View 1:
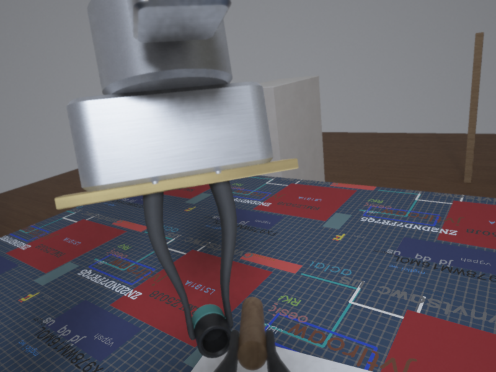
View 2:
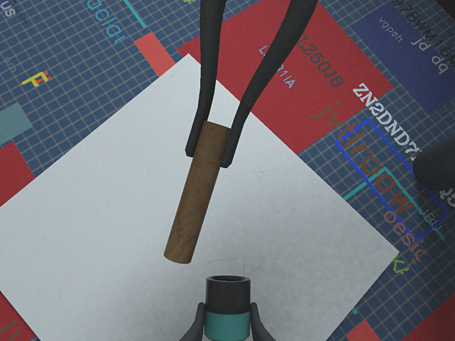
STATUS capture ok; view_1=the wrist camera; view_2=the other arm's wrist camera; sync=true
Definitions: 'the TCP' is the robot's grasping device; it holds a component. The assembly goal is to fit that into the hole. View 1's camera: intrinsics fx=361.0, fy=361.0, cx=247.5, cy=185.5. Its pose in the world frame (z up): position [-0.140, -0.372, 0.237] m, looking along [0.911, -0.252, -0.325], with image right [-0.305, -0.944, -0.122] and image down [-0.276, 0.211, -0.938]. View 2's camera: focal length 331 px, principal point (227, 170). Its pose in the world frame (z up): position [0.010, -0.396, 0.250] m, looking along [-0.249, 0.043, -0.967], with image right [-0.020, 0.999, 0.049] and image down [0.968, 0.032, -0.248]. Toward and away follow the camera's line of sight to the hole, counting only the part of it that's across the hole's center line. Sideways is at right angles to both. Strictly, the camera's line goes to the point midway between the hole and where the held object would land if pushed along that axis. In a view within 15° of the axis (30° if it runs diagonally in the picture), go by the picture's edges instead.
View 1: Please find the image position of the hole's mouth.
(215, 342)

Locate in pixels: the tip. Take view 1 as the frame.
(252, 307)

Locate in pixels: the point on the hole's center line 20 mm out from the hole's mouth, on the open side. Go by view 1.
(224, 366)

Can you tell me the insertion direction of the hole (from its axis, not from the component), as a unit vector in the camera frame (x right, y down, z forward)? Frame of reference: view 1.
[-0.29, -0.20, 0.93]

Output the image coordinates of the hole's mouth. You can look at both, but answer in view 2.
(228, 278)

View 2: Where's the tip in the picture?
(177, 257)

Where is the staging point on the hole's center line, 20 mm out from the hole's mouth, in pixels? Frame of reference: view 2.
(229, 232)

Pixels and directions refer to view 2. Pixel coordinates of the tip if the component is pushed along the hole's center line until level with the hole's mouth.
(176, 285)

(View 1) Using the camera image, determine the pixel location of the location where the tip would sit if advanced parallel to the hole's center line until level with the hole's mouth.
(246, 297)

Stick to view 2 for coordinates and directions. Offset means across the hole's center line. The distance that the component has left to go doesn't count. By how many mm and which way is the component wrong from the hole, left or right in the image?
21.2 mm left

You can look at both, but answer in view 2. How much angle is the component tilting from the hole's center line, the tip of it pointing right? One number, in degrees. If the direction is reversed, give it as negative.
-15

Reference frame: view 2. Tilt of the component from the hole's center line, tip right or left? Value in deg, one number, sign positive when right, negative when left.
-15

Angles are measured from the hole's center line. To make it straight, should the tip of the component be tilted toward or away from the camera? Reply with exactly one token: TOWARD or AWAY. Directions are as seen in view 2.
TOWARD

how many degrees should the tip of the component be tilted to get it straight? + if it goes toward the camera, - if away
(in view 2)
+15°

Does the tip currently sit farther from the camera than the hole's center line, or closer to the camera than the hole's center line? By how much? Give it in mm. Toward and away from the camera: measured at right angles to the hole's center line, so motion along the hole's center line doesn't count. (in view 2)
Closer, 20.4 mm

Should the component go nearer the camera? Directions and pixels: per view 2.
No

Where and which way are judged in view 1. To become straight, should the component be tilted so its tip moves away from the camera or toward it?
It should be tilted so its tip moves toward the camera.

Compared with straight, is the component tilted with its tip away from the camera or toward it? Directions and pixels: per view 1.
It's tilted with its tip away from the camera.
